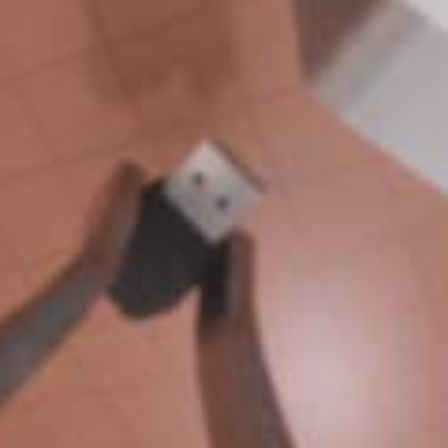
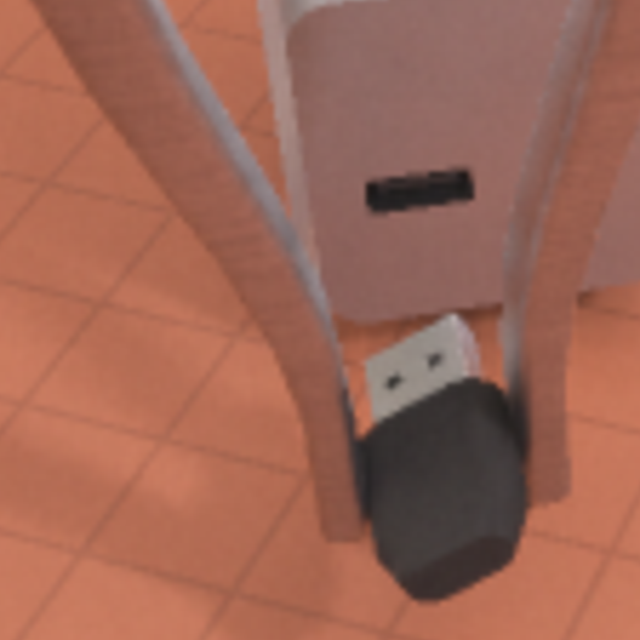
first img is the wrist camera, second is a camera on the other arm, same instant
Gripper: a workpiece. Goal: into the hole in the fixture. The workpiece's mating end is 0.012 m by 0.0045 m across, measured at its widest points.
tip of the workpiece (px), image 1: (238, 163)
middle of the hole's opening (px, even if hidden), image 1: (363, 62)
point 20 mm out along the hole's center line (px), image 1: (277, 158)
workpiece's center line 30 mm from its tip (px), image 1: (129, 282)
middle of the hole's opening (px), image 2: (419, 191)
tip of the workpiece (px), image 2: (418, 348)
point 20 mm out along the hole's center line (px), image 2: (442, 301)
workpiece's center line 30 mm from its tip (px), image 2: (455, 542)
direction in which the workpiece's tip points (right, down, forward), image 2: [-0.23, -0.64, 0.73]
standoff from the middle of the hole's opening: 25.2 mm
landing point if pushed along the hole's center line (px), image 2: (392, 207)
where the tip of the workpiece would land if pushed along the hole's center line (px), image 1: (343, 44)
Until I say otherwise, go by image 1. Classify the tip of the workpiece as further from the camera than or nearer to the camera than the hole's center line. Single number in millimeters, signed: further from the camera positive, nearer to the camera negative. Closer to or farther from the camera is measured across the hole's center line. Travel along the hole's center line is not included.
0.6
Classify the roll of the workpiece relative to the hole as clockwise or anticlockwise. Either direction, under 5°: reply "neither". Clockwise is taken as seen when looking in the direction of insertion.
anticlockwise
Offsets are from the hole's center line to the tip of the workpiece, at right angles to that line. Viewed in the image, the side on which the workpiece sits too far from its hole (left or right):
Left
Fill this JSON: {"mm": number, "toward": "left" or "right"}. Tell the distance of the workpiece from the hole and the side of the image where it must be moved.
{"mm": 3.8, "toward": "right"}
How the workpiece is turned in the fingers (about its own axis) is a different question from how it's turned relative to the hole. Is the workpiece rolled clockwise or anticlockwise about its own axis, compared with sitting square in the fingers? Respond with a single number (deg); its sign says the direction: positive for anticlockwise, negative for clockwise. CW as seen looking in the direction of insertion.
26
